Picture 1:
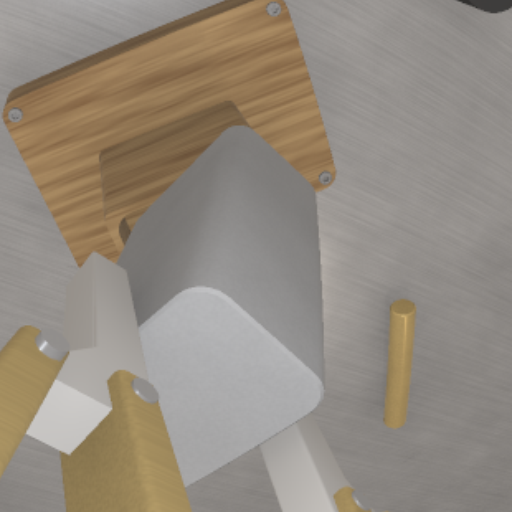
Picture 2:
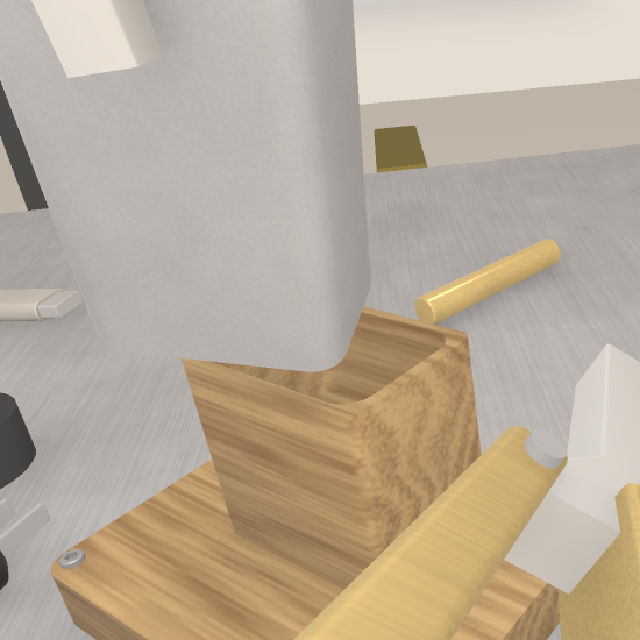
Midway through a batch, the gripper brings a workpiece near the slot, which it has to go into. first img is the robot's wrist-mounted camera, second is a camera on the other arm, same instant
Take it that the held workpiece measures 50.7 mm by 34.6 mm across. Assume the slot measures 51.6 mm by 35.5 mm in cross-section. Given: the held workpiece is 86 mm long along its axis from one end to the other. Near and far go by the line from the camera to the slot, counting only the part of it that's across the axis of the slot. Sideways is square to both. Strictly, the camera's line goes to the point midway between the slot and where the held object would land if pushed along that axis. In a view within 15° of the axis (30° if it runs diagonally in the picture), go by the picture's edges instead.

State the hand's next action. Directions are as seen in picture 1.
Swing the workpiece's rear end 15° to the right and 8° further from the camera, pivoting on its leading end. Roll it 29° clockwise, as seen from its rear end. Move the workpiece 7.6 mm to the left and 13.6 mm further from the camera. Then slide it straight in.
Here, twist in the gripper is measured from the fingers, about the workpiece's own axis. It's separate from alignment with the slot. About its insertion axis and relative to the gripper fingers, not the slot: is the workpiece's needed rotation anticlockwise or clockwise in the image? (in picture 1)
anticlockwise
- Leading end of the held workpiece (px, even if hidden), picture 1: [223, 213]
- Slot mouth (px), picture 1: [205, 235]
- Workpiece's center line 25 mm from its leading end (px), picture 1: [214, 254]
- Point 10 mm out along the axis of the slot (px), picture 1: [211, 251]
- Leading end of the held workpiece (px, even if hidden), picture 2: [243, 309]
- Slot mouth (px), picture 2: [325, 346]
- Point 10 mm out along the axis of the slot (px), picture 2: [317, 308]
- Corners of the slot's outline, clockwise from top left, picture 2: [192, 355], [306, 297], [457, 336], [350, 410]
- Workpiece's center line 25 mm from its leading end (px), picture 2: [224, 214]
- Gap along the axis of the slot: 14.2 mm
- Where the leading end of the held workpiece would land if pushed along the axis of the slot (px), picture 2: [257, 364]
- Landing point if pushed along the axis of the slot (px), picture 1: [214, 192]
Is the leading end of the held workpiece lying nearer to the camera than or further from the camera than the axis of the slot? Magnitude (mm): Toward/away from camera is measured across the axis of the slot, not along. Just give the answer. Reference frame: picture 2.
1.9 mm nearer
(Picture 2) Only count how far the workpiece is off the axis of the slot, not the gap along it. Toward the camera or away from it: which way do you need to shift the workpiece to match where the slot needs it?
Away
